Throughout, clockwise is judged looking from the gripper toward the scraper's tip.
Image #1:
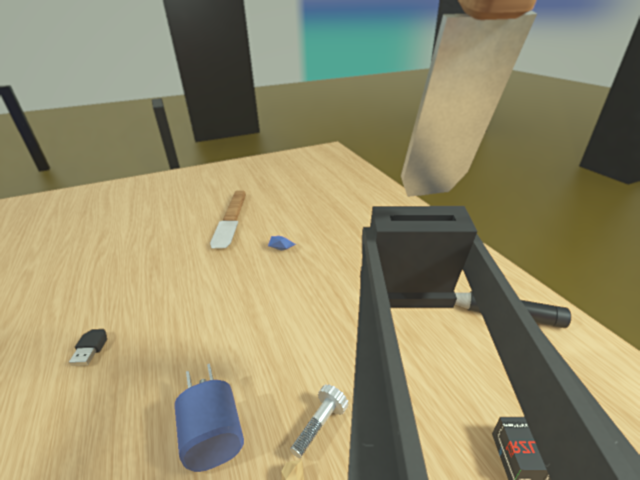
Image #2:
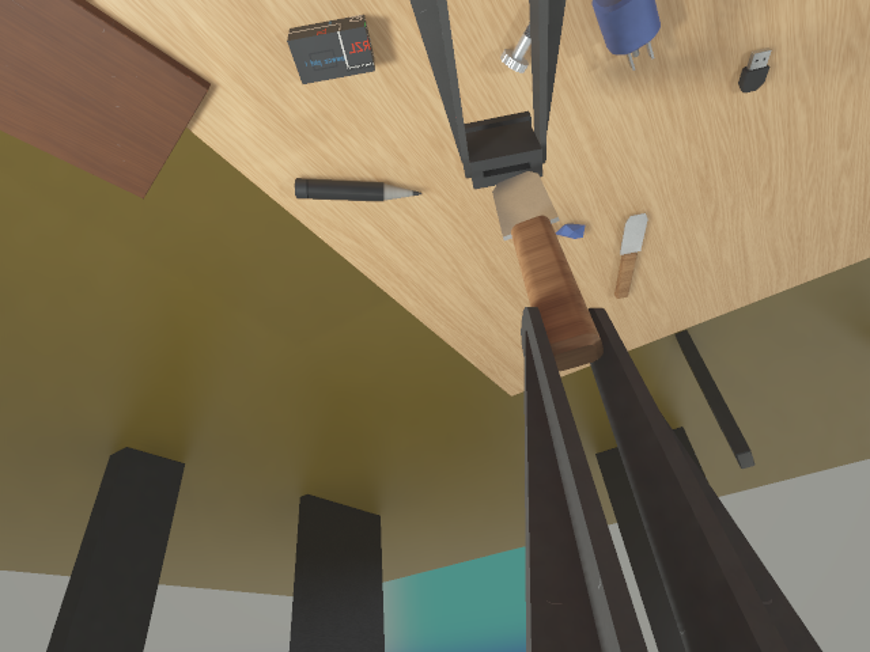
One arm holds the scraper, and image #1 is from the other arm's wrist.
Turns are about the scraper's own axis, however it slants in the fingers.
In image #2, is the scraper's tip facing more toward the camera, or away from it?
away
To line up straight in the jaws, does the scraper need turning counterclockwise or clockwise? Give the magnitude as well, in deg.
24° clockwise
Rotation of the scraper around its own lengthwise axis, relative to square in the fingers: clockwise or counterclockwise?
counterclockwise
